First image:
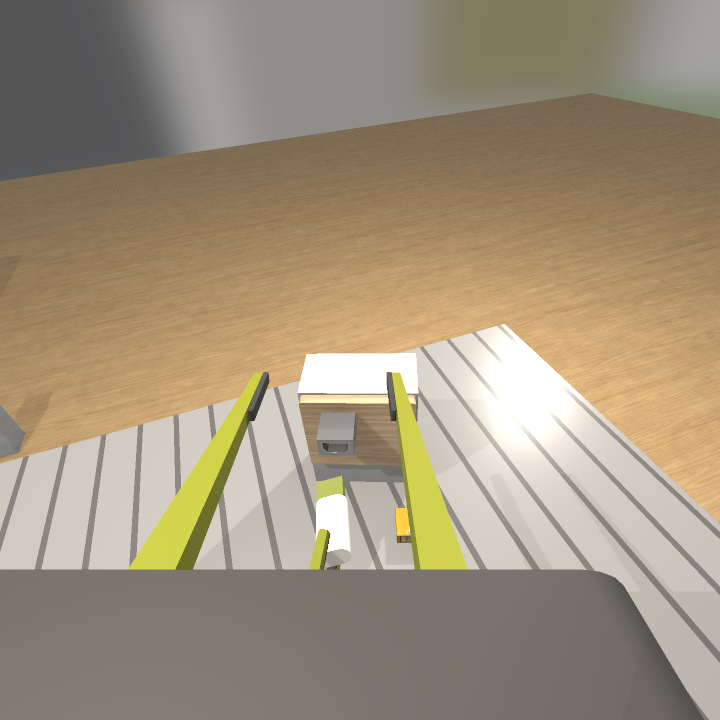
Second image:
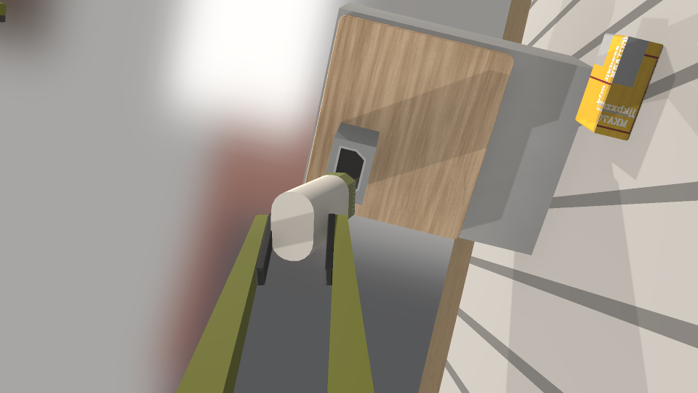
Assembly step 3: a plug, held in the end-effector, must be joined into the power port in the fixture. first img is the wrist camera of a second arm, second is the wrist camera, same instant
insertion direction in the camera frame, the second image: [0.09, -0.34, 0.93]
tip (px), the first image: [331, 483]
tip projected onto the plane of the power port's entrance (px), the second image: [350, 172]

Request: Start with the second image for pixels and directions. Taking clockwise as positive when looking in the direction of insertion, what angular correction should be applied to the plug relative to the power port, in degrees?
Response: 12°
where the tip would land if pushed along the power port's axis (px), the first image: [335, 448]
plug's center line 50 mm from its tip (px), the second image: [299, 222]
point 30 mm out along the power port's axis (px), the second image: [340, 196]

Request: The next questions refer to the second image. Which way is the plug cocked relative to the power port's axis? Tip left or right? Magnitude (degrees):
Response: right, 12°

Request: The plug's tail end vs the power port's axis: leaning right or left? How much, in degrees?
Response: left, 12°
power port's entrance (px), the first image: [335, 447]
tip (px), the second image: [342, 196]
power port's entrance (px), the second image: [348, 171]

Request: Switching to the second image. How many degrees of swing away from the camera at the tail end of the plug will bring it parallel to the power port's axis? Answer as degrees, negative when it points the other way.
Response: +8

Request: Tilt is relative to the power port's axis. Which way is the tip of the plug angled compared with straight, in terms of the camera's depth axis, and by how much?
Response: Away from the camera, 8°
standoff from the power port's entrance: 29.5 mm
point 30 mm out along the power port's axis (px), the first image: [331, 483]
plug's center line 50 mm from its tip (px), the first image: [333, 548]
